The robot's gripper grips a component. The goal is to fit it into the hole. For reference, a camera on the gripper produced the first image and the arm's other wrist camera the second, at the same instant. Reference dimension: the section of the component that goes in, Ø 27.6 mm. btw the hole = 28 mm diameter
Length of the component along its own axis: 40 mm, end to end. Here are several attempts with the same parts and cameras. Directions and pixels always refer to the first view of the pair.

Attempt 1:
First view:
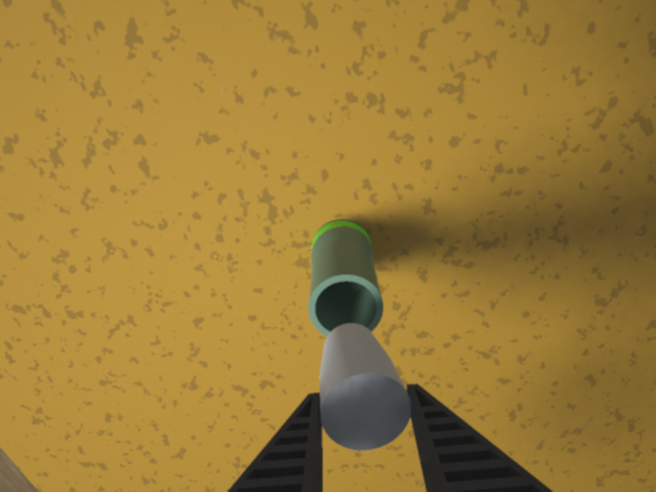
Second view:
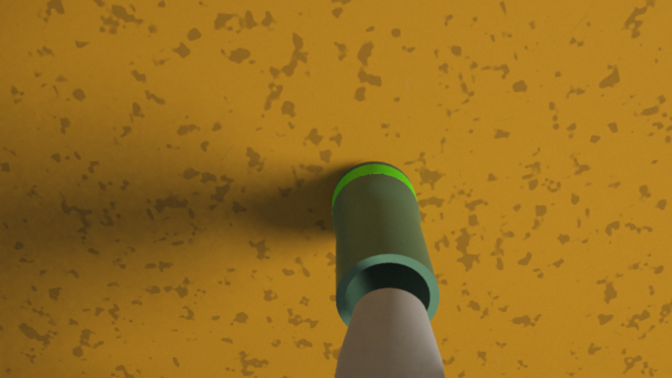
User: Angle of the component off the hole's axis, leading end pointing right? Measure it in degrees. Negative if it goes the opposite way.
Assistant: -5
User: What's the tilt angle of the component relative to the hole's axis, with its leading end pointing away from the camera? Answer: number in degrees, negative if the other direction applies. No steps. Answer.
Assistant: +4
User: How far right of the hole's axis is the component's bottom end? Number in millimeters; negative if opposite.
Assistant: +1
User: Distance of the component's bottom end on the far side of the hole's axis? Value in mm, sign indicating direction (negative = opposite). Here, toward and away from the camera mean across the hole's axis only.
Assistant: +7
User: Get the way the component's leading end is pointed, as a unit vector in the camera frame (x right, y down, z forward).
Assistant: [-0.08, -0.29, 0.96]

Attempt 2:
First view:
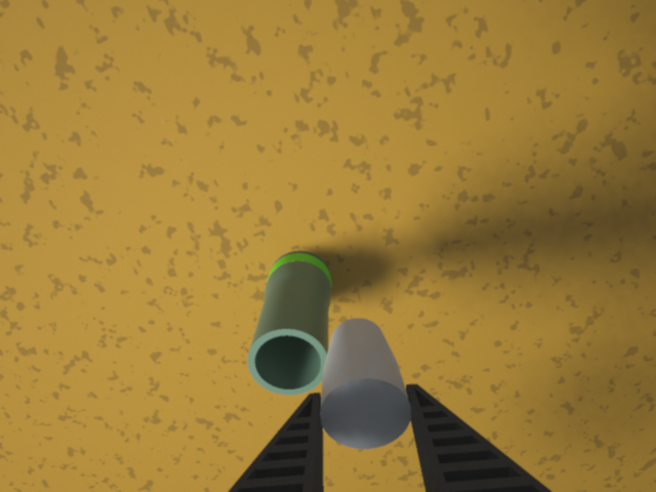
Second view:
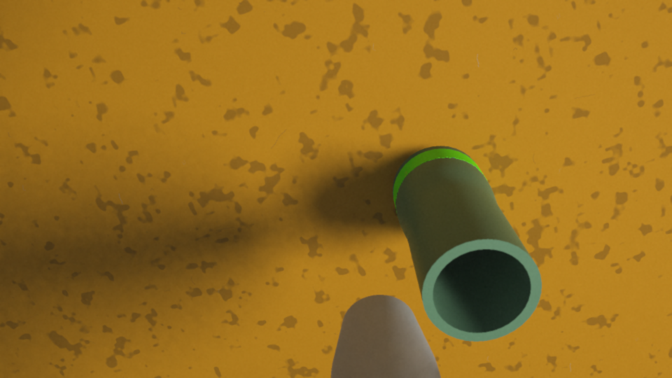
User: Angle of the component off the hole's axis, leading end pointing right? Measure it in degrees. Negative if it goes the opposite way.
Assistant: 0
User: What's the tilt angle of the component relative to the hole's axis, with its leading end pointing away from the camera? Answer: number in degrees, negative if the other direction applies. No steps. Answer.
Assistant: 0
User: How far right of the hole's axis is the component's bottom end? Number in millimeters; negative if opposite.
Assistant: +29
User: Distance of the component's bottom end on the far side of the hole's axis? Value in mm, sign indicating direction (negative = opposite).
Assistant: -12
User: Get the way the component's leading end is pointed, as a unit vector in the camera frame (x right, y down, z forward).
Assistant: [0.00, -0.37, 0.93]

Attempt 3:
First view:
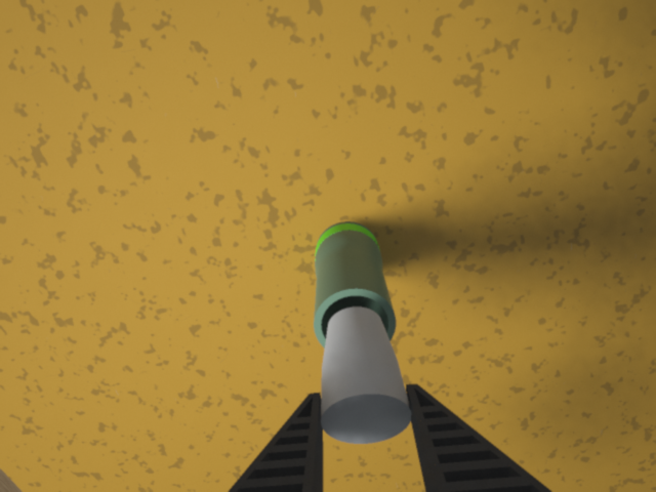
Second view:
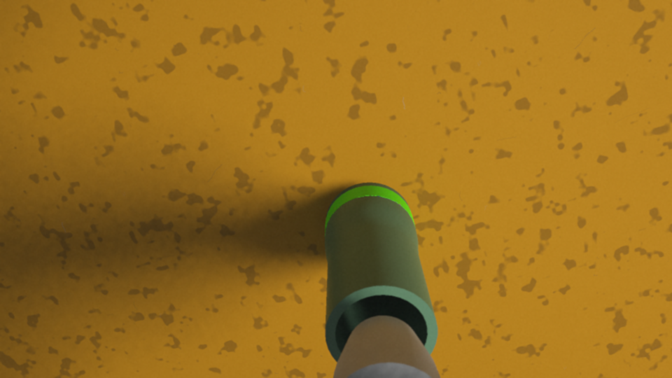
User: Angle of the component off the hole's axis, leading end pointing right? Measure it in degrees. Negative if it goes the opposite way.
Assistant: -1
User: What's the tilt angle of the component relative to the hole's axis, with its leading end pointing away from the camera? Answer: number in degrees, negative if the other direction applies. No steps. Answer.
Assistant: -15
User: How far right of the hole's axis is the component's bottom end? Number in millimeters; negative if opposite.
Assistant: 0
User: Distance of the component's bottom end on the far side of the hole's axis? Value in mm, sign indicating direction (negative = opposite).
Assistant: -3
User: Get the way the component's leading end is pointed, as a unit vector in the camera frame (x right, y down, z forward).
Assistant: [-0.04, -0.59, 0.80]

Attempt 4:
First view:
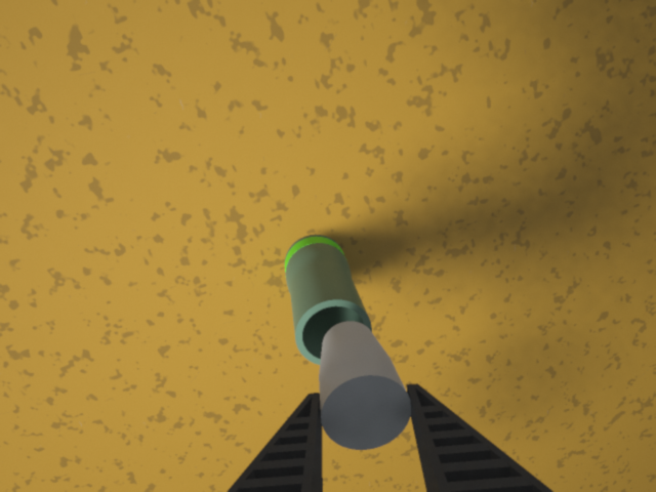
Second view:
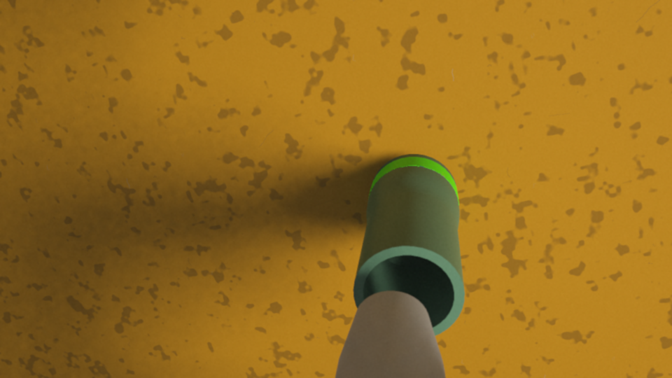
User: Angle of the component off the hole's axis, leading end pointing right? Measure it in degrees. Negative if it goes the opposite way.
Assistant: +2
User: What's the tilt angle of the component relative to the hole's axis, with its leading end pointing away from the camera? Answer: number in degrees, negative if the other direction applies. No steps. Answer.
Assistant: +3
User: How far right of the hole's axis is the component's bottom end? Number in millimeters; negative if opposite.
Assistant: +5
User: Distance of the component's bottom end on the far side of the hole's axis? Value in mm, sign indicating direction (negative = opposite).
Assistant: -1
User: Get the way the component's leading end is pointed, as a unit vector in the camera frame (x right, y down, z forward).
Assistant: [-0.10, -0.32, 0.94]

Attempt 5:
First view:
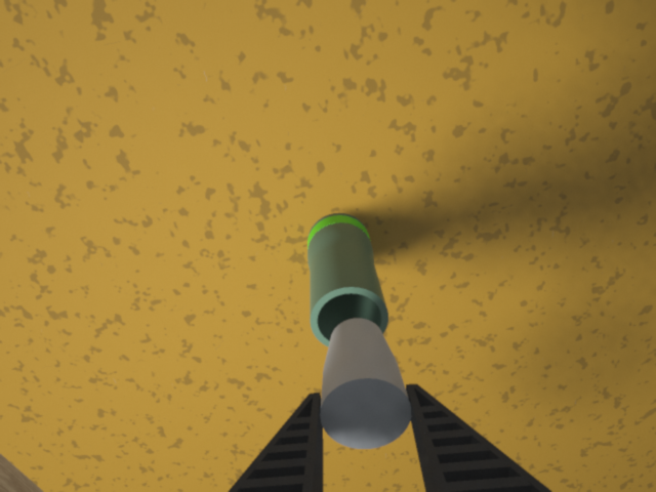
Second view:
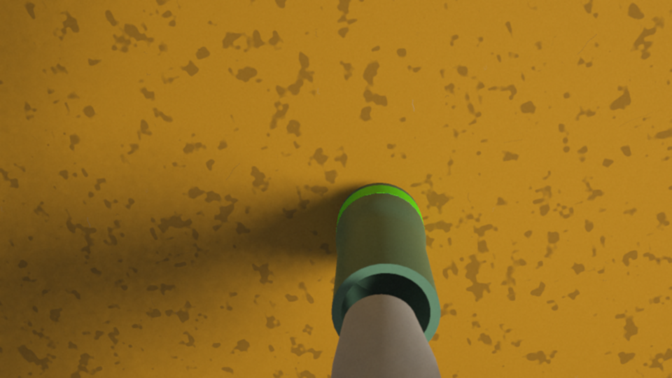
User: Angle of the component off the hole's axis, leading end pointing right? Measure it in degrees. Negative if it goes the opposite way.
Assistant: +1
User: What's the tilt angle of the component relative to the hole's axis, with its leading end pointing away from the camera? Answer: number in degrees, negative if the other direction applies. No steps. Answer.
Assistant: +5
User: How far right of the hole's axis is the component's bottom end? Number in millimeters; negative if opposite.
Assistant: +2
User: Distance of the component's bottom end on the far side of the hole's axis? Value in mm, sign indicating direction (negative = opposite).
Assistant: +2
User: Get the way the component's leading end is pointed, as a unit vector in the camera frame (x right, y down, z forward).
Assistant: [0.00, -0.37, 0.93]
